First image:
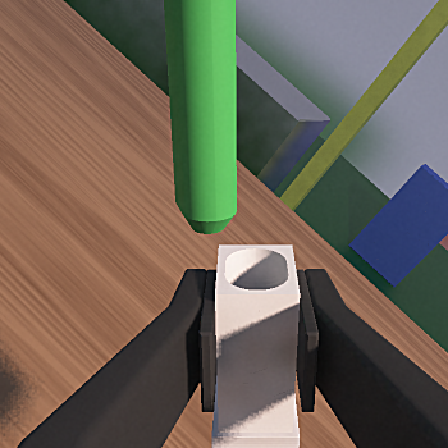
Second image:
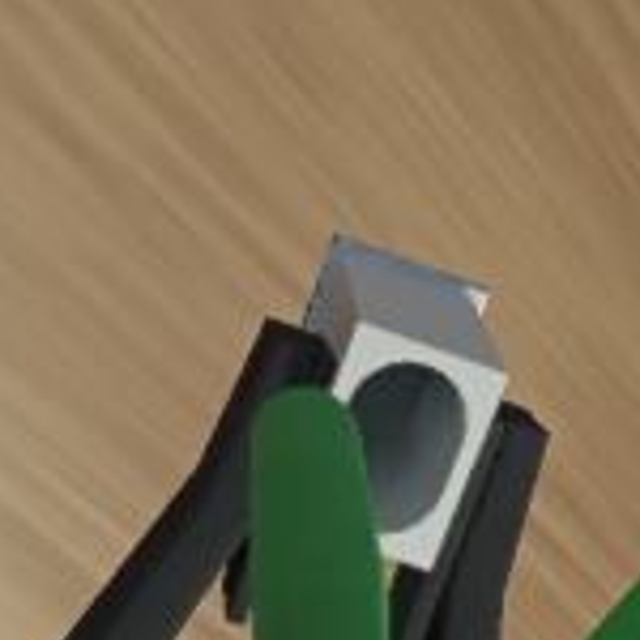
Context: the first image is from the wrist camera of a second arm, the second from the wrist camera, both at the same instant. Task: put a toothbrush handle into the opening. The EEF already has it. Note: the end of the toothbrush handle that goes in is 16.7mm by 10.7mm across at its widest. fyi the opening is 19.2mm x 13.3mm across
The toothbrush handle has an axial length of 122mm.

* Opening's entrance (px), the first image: (256, 268)
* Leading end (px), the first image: (206, 224)
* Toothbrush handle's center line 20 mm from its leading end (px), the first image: (202, 124)
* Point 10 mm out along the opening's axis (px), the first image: (256, 224)
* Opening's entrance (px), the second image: (395, 449)
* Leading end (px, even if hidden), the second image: (302, 457)
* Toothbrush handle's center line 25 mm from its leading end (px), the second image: (310, 536)
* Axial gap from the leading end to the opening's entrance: 11 mm
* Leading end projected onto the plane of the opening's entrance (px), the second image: (299, 429)
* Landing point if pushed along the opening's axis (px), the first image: (207, 270)
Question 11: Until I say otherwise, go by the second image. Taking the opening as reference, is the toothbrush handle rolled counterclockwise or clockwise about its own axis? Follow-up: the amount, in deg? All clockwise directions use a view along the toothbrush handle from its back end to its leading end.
17° counterclockwise
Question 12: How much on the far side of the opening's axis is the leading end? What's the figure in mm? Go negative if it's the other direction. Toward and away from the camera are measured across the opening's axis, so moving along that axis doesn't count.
-4
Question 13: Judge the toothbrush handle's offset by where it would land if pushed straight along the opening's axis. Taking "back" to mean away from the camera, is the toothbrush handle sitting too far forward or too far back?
too far forward
